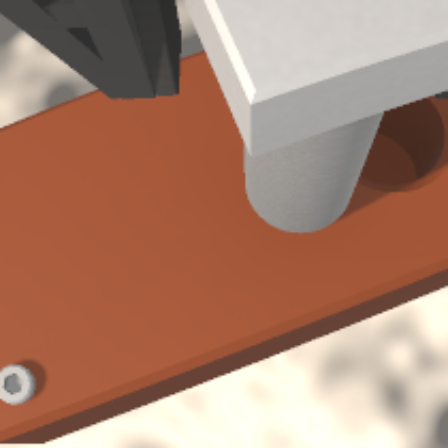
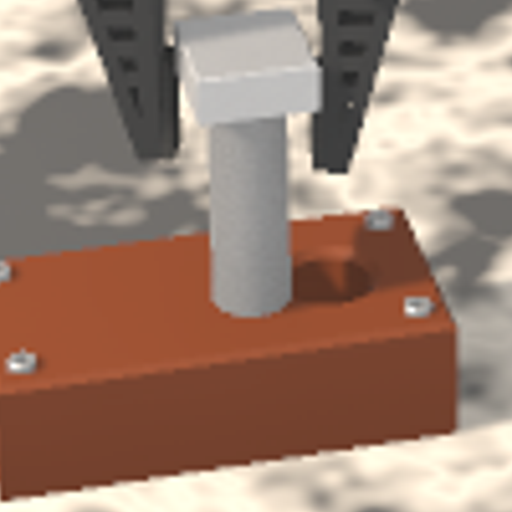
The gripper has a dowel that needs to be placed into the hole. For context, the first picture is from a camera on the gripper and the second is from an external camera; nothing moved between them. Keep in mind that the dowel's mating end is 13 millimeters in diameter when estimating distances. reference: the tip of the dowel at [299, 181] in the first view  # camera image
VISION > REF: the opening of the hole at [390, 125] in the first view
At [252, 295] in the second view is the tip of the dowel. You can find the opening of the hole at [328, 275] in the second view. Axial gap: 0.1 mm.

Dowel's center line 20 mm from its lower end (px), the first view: [311, 110]
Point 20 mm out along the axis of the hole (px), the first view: [423, 46]
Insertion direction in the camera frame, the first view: [0.00, 0.19, 0.98]
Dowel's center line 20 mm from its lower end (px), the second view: [249, 193]
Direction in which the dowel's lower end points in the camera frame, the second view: [0.00, 0.88, 0.48]
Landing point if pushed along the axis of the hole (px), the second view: [252, 295]
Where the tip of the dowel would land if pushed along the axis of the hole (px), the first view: [299, 181]

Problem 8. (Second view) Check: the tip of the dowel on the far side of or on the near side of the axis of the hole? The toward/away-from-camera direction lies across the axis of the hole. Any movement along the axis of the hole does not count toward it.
Near side

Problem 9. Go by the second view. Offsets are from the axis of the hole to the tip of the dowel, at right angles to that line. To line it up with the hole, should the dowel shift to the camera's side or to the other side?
the other side

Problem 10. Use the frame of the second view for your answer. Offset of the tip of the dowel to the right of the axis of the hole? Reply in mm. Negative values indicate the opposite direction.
-13

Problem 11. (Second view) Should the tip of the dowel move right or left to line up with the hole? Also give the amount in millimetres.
13 mm right

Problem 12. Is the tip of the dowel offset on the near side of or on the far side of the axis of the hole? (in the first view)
Near side
